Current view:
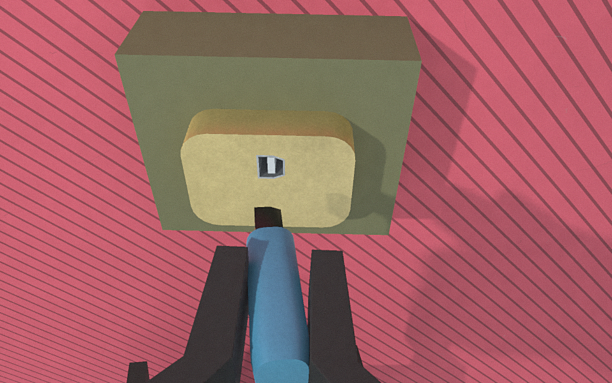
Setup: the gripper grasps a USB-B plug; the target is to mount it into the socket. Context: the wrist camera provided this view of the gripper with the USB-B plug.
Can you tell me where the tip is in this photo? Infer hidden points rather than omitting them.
[267, 217]
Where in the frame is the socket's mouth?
[271, 167]
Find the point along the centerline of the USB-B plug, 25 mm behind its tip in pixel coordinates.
[273, 283]
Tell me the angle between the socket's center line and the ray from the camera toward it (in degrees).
40
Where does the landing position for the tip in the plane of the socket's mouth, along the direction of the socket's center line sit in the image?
[273, 164]
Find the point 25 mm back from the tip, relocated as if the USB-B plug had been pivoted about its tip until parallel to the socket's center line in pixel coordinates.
[259, 292]
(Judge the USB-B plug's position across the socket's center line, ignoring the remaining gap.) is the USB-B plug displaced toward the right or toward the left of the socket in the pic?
toward the right
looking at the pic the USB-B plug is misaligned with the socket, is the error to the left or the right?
to the right
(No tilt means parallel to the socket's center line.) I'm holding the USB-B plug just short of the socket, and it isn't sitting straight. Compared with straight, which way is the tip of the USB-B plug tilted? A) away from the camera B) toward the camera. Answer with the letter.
A
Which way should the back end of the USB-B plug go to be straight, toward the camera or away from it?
Away from the camera, by 8°.
